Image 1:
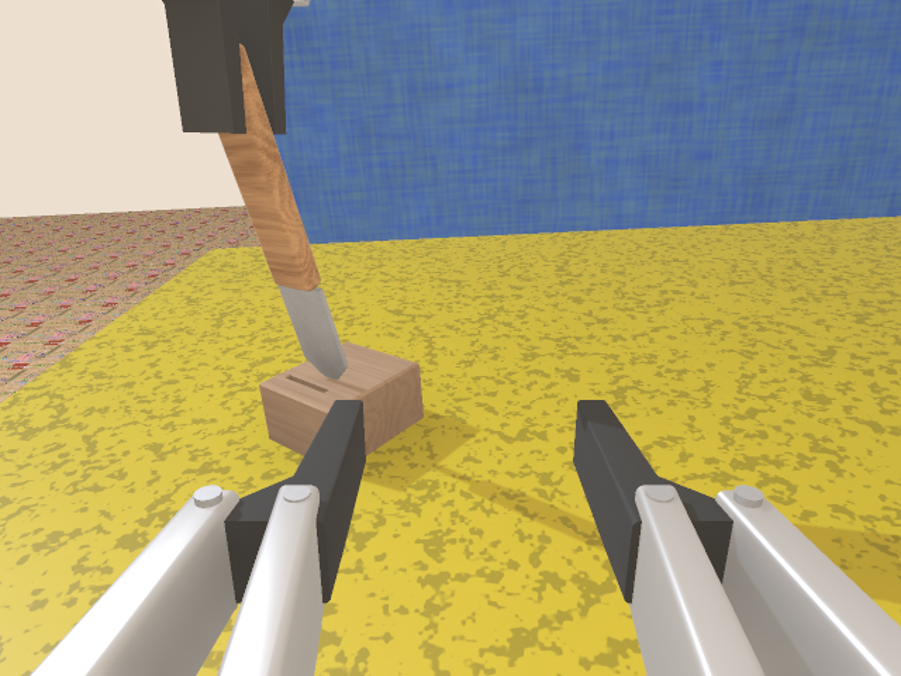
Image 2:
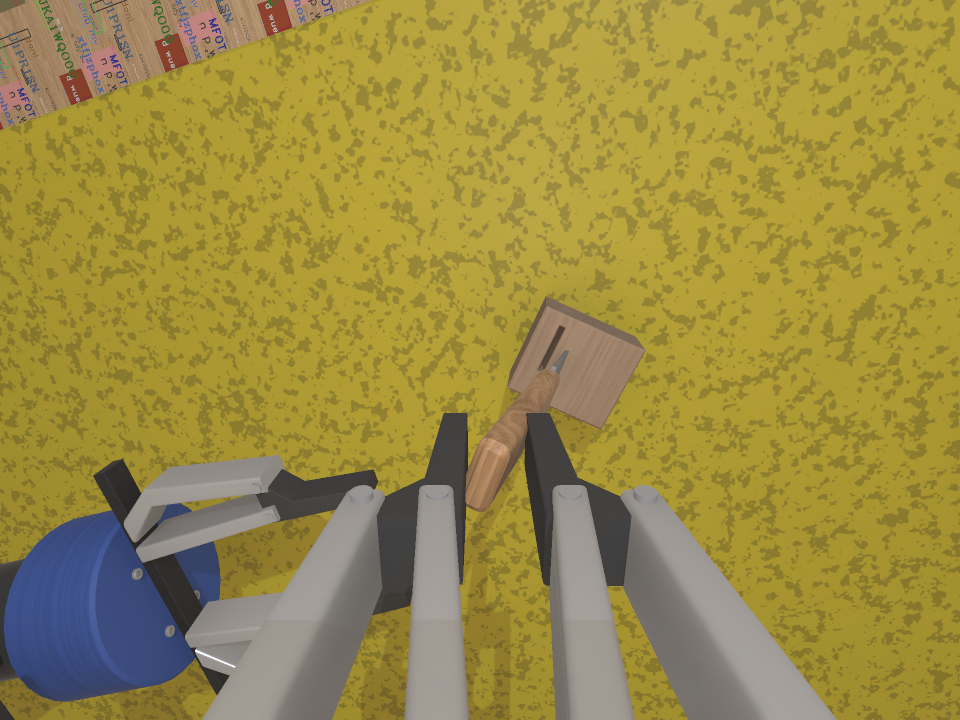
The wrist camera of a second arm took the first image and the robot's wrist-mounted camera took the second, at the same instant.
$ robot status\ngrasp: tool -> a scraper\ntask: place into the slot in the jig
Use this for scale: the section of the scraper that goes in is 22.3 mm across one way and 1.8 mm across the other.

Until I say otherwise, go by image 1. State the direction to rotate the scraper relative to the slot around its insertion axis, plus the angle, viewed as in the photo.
clockwise, 4°
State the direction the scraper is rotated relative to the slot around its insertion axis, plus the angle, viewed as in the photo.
counterclockwise, 4°
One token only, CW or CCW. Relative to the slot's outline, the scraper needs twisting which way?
CW
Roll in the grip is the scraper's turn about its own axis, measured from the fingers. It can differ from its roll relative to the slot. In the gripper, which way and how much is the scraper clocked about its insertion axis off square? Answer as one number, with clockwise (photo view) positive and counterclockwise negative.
21°
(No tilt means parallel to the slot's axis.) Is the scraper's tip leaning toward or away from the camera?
It's leaning away from the camera.
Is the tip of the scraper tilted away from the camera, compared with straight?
Yes
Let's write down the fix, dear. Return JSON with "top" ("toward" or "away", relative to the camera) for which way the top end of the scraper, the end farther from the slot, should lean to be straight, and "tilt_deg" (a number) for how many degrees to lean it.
{"top": "away", "tilt_deg": 7}
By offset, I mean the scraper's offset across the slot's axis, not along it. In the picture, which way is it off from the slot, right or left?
right
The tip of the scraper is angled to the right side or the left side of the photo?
It is angled to the right side.
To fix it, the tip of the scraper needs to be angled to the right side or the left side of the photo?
It needs to be angled to the left side.
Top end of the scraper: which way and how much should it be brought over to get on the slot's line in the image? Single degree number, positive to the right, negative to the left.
10°
